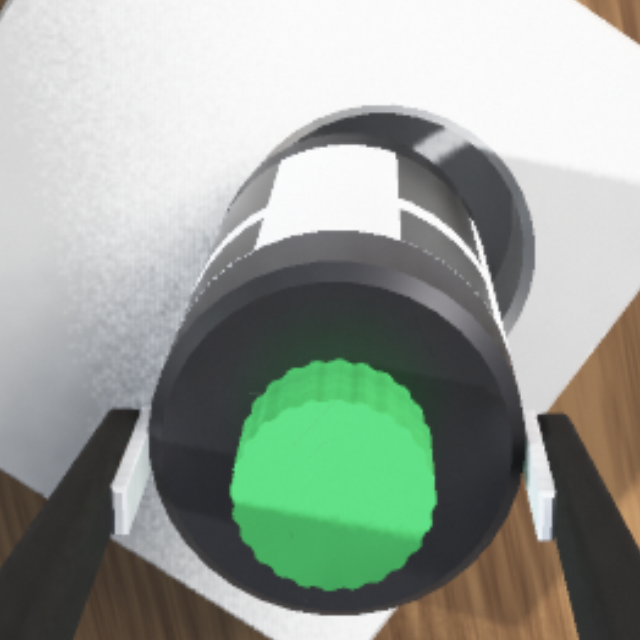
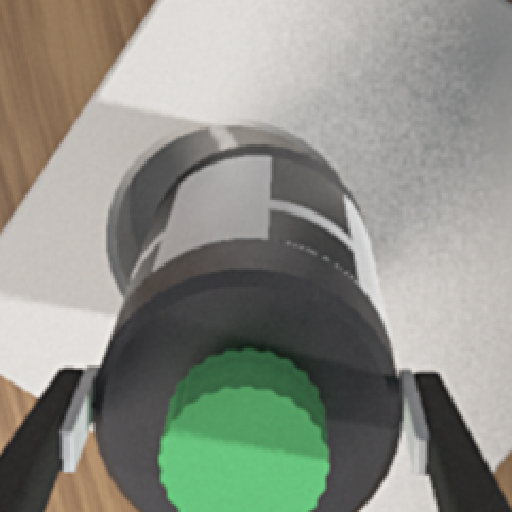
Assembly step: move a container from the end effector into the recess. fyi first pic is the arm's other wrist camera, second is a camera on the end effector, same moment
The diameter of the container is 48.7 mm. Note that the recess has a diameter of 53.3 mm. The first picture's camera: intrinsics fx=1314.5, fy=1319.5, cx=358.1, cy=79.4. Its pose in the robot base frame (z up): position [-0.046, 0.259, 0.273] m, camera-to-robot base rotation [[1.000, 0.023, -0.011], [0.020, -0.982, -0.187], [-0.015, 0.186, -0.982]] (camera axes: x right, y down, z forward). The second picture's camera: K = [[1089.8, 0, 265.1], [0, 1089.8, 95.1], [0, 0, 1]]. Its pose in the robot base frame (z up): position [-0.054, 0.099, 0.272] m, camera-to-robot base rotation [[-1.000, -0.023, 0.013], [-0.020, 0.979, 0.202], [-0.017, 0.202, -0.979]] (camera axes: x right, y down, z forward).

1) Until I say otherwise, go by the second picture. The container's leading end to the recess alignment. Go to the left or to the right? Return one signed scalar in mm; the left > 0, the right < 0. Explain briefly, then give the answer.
Leading end at (258, 247), recess at (231, 241)
Gap along the axis ≈ 3.4 mm
Pushed straight in, it lands at (259, 242)
Its miss has a component of 27.3 px to the right
Scale that way ≈ 4.41 px/mm
Offset = 27.3 / 4.41 = 6.2 mm
=> 6.2
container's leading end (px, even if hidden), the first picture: (349, 259)
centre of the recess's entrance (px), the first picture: (382, 254)
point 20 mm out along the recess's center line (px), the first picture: (383, 291)
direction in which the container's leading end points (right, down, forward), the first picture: [0.01, -0.18, 0.98]
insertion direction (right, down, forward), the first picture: [0.02, -0.19, 0.98]
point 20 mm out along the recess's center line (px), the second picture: (227, 273)
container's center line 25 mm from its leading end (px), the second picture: (255, 290)
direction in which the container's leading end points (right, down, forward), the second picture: [0.02, -0.21, 0.98]
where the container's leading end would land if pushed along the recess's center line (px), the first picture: (349, 253)
